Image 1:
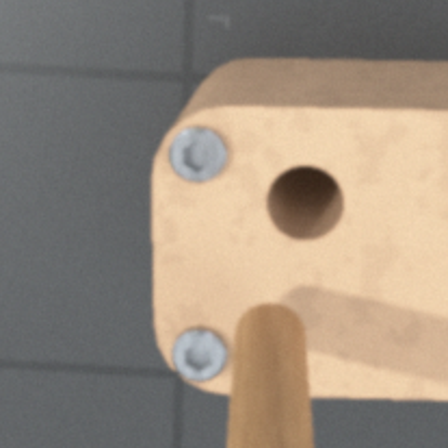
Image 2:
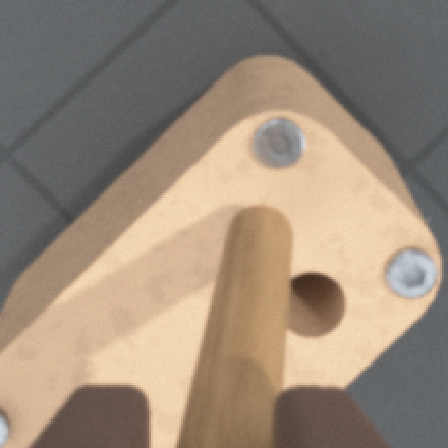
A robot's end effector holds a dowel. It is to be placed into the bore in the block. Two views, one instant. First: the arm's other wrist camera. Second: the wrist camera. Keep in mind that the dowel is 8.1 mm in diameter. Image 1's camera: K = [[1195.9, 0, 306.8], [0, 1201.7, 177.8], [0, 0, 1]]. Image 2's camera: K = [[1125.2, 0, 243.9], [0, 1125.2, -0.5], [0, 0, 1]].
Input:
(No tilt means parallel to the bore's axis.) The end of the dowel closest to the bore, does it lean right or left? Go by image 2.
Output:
It leans right.
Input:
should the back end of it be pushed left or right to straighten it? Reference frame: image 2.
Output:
right
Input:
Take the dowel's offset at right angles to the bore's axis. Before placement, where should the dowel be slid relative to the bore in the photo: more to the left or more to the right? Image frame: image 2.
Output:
It should be slid more to the right.
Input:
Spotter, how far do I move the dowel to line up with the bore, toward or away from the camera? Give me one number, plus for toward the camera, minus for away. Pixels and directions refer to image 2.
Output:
-13.0 mm
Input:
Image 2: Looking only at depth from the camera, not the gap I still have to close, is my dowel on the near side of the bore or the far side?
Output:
It's on the near side.
